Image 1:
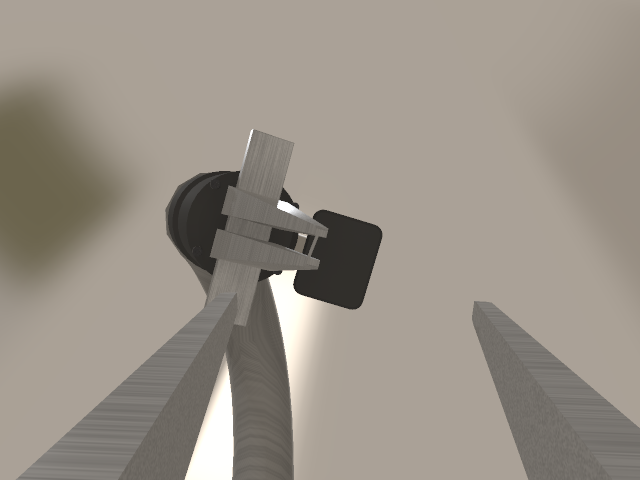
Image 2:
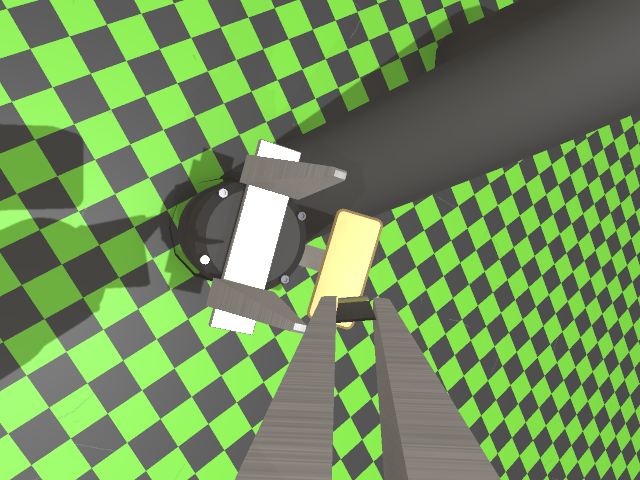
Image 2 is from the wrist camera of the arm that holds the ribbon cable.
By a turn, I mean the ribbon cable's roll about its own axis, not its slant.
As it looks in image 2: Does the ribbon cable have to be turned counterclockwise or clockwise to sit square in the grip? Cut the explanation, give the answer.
Clockwise
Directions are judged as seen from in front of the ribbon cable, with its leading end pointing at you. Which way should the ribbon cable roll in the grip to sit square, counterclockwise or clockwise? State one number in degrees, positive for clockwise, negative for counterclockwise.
-7
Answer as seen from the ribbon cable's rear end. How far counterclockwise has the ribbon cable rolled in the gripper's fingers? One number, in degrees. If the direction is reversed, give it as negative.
7
